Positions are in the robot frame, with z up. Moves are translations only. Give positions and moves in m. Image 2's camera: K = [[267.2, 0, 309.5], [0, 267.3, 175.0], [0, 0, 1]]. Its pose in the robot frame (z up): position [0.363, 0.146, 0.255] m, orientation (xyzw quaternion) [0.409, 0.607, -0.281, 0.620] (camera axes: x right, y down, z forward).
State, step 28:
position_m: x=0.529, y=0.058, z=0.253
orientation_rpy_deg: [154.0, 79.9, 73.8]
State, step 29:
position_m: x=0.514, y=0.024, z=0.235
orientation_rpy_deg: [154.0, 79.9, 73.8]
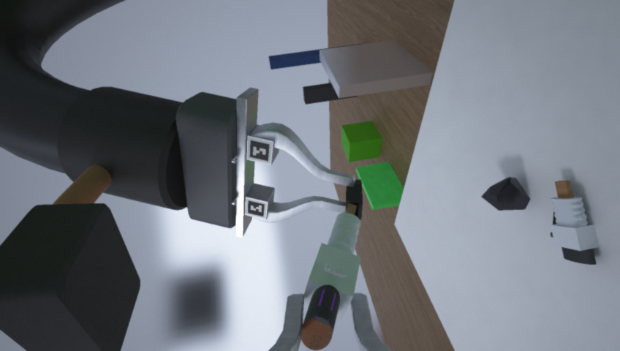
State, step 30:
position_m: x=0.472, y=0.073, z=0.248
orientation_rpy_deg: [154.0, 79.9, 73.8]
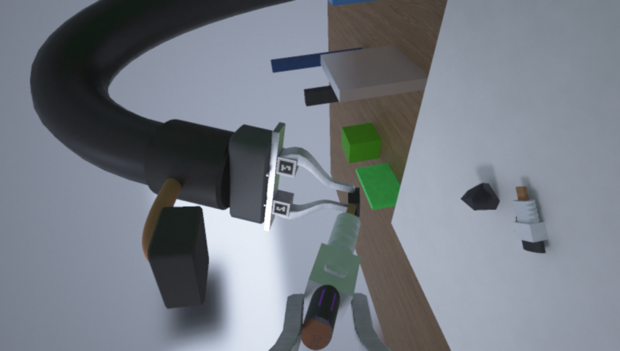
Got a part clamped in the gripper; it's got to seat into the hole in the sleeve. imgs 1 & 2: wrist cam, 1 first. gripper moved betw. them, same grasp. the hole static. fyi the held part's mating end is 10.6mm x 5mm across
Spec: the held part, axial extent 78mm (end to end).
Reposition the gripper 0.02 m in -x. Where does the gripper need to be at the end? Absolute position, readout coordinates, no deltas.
x=0.452, y=0.073, z=0.248
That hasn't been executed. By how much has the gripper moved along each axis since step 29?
x=-0.042, y=0.049, z=0.013
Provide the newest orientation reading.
[154.0, 79.9, 73.8]
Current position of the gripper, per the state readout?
x=0.472, y=0.073, z=0.248
